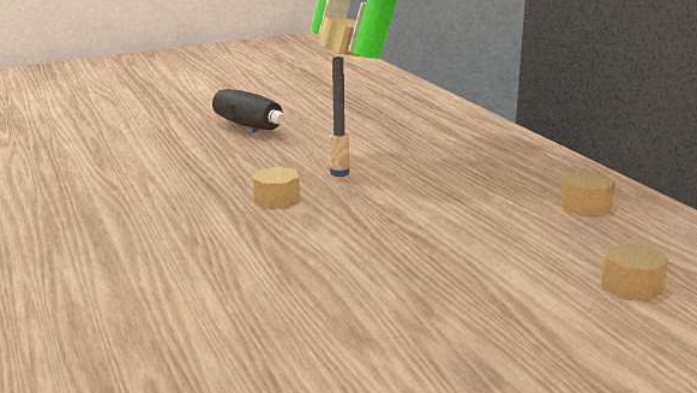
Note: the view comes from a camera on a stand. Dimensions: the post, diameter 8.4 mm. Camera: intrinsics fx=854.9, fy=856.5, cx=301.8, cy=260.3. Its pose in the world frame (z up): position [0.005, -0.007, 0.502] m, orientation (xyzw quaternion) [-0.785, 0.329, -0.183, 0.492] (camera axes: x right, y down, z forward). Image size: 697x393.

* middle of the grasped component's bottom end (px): x=340, y=49
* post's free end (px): x=337, y=57
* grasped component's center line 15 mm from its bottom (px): x=346, y=28
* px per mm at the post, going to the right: 1.4
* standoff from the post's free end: 6 mm
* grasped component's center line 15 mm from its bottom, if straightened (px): x=340, y=27
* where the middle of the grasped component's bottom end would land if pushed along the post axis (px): x=340, y=57
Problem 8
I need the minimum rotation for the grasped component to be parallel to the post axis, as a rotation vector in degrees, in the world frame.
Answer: [-11, -12, 0]
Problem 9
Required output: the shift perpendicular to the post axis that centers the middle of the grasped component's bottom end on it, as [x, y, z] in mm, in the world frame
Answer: [-0.9, 1.8, 0.0]
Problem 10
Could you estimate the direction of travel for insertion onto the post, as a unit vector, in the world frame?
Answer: [0.00, 0.00, -1.00]
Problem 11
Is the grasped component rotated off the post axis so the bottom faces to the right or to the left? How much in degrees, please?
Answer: left, 16°
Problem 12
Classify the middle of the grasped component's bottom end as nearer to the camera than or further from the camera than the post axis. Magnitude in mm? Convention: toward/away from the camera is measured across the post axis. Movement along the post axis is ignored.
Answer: Unclear from this view: probably between 14 mm nearer and 2 mm further. A closer look or another angle would help.
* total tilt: 16°
